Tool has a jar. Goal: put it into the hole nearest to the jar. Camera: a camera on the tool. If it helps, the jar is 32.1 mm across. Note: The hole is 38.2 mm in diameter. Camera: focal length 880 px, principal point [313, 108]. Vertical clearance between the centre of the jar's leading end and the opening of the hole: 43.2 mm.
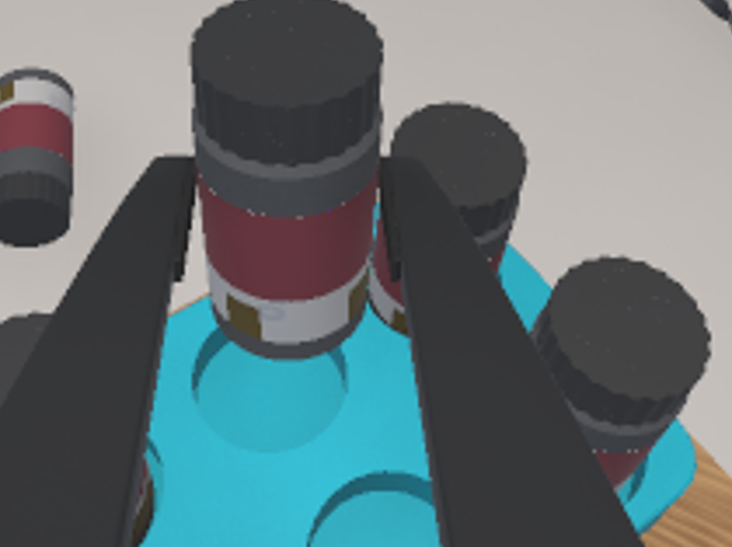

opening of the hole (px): [270, 375]
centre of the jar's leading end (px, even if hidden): [289, 298]
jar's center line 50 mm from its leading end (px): [287, 117]
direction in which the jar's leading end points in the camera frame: [-0.01, 0.75, 0.66]
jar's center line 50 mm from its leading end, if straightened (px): [288, 142]
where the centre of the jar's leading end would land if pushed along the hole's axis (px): [289, 390]
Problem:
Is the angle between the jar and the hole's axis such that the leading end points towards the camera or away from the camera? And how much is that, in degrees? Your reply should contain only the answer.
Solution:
towards, 7°
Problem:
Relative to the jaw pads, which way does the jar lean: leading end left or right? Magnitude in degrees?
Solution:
right, 1°
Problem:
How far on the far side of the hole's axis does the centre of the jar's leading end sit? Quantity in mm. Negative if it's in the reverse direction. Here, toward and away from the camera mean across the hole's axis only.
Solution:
-4
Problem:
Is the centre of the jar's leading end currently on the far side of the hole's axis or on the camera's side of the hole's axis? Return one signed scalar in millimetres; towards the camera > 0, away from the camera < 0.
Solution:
4
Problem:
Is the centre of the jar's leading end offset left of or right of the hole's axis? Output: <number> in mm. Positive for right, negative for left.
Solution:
5
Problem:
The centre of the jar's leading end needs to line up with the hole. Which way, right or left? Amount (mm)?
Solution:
left, 5 mm
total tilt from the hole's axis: 7°
